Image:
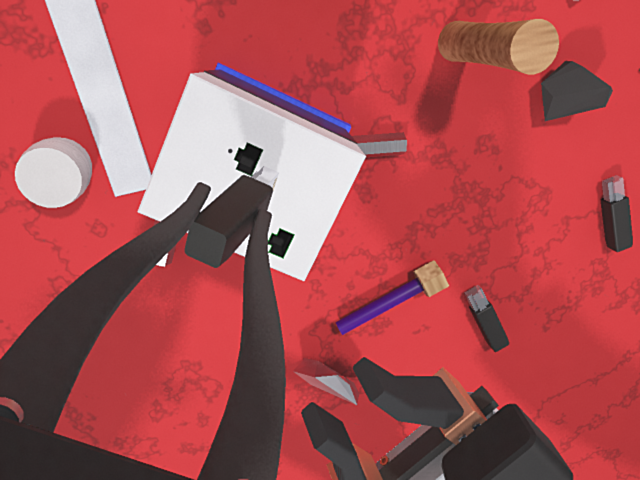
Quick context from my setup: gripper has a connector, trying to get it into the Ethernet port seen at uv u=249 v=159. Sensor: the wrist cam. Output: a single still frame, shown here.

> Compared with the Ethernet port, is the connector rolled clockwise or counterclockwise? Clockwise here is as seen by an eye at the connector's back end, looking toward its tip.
counterclockwise

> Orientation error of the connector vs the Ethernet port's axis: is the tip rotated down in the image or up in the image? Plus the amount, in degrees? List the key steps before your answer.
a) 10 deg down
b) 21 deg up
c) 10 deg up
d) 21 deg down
Tip at (268, 181)
50 mm back along its center line: (212, 237)
If it were straight, that would be at (261, 214)
The difference has a component of 25.3 px down in the image
At about 3.03 px/mm, that's 25.3 / 3.03 = 8.3 mm
Its back end leans asin(8.3 / 50) = 10° that way, so its tip points up in the image
Answer: c

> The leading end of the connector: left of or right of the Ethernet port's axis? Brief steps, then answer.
Tip at (268, 181), Ethernet port at (249, 159)
Gap along the axis ≈ 10.1 mm
Pushed straight in, it lands at (269, 176)
Its miss has a component of 19.2 px right
Scale that way ≈ 2.42 px/mm
Offset = 19.2 / 2.42 = 7.9 mm
Answer: right

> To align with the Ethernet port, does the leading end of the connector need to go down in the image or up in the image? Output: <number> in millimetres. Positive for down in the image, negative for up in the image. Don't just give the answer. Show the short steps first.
Tip at (268, 181), Ethernet port at (249, 159)
Gap along the axis ≈ 10.1 mm
Pushed straight in, it lands at (269, 176)
Its miss has a component of 17.1 px down in the image
Scale that way ≈ 2.39 px/mm
Offset = 17.1 / 2.39 = 7.2 mm
Answer: -7.2

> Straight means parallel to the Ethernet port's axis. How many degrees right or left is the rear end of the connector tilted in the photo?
19° left.
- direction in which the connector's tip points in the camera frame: [0.28, -0.45, 0.85]
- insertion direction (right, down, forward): [-0.05, -0.31, 0.95]
